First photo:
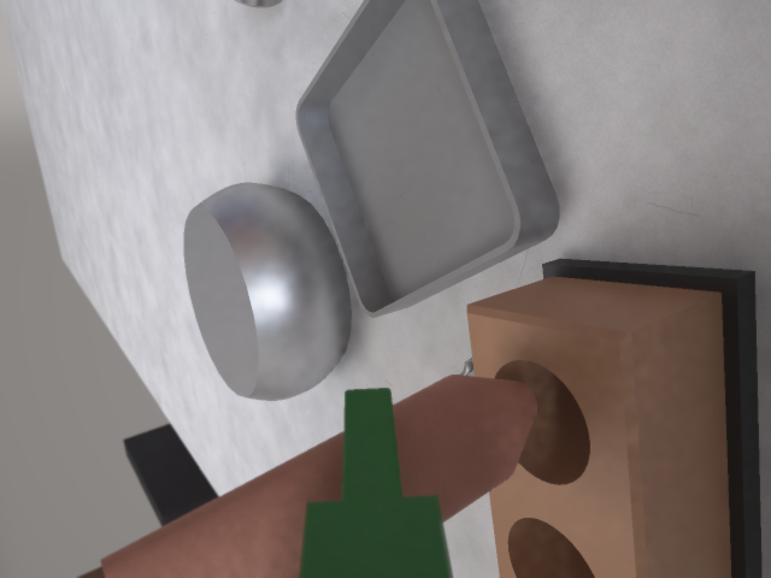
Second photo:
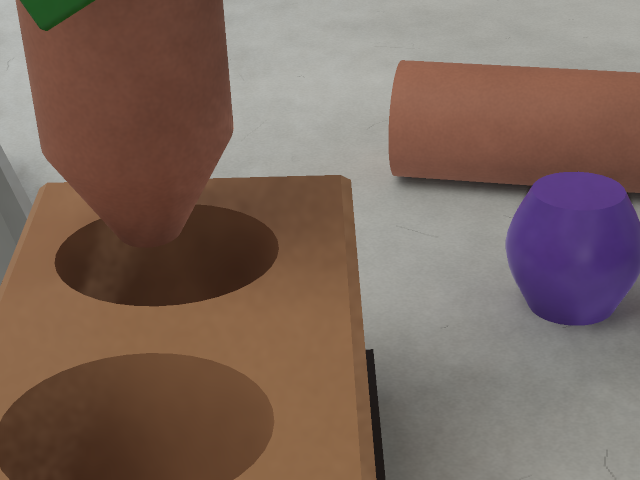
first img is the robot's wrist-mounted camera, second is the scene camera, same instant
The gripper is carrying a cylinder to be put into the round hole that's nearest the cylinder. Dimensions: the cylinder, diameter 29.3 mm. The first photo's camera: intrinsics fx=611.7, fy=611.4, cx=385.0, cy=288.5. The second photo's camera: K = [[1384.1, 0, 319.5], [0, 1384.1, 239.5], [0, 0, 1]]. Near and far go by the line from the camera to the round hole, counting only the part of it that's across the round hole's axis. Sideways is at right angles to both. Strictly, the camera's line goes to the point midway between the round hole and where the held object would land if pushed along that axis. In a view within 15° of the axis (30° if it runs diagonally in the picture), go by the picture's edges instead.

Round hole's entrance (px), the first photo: (536, 422)
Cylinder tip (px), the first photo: (523, 398)
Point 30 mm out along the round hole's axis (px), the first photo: (450, 465)
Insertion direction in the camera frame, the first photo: [0.82, -0.23, 0.52]
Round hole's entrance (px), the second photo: (167, 251)
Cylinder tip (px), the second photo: (150, 230)
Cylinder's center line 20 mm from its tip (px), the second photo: (135, 118)
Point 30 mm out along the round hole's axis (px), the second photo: (152, 68)
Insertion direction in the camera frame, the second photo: [0.02, 0.89, 0.45]
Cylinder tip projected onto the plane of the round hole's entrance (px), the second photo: (150, 234)
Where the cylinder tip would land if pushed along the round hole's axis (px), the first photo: (525, 397)

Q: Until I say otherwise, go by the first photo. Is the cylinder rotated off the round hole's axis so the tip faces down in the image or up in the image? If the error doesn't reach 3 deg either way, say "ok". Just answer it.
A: Up

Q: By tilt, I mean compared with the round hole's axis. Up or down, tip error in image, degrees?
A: Up 5°

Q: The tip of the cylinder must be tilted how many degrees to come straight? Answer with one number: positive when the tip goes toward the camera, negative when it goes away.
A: -4°

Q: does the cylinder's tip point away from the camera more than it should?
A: no

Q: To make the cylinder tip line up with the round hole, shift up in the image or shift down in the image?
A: Down

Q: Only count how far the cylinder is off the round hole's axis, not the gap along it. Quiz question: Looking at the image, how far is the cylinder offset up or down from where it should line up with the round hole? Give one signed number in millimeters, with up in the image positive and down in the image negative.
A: +7.0 mm
